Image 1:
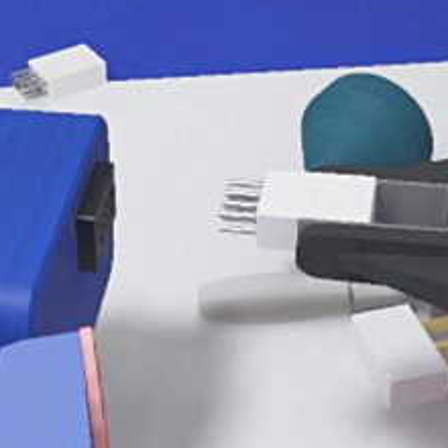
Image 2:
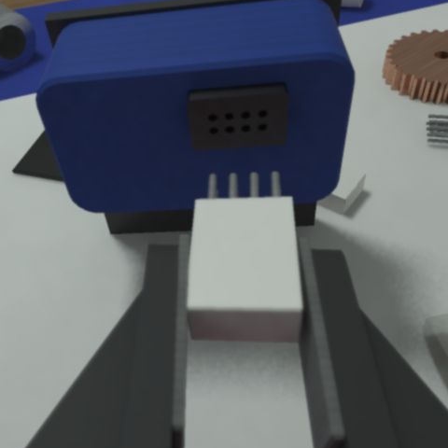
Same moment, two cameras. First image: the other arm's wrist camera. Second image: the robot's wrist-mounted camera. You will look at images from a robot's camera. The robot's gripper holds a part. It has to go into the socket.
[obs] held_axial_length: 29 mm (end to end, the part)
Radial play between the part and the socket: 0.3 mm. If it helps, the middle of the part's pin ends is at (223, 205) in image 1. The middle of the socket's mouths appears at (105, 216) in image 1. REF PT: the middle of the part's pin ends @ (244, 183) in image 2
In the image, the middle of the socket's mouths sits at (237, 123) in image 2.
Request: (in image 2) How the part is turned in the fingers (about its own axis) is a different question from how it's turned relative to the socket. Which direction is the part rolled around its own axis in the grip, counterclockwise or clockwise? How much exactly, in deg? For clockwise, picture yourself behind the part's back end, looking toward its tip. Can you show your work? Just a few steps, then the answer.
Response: Across its tip, its midline runs from (211, 184) to (278, 182)
Square in the fingers, that would run from (210, 181) to (277, 185)
So it's rolled about 7° counterclockwise
=> 7 degrees counterclockwise
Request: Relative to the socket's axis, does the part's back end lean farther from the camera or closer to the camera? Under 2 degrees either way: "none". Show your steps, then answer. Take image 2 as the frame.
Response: If it were straight, the part would be seen about 44° from end-on
It's seen about 41° from end-on
Its back end leans 44 - 41 = 3° closer to the camera, so its tip points farther from the camera
=> closer
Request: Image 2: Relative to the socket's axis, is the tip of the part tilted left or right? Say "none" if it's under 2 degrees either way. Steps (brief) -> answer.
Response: Tip at (244, 183)
20 mm back along its center line: (243, 273)
If it were straight, that would be at (251, 276)
The difference has a component of 7.6 px left
At about 6.89 px/mm, that's 7.6 / 6.89 = 1.1 mm
Its back end leans asin(1.1 / 20) = 3° that way, so its tip points right
=> right
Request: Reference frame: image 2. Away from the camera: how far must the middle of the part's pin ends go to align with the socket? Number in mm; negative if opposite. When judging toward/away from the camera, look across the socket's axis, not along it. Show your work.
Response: Image 2: tip at (244, 183), socket at (237, 123)
Image 1: tip at (223, 205), socket at (105, 216)
Let g be the gap along the axis, d the offset away from image 2's camera, and s the offset to the right in image 2
s ≈ 0.3 mm
In image 2 it looks 10.5 mm out along the axis: 0.6 g + 0.8 d = 10.5
In image 1 it looks 23.0 mm out along the axis: 0.98 g + 0.12 d + 0.14 s = 23.0
Solving: g = 24.0 mm, d = -4.9 mm
=> +4.9
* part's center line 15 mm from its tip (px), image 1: (299, 211)
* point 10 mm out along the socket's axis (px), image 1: (154, 220)
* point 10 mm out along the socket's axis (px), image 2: (240, 153)
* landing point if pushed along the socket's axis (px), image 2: (237, 103)
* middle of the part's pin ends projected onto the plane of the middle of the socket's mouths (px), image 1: (104, 195)
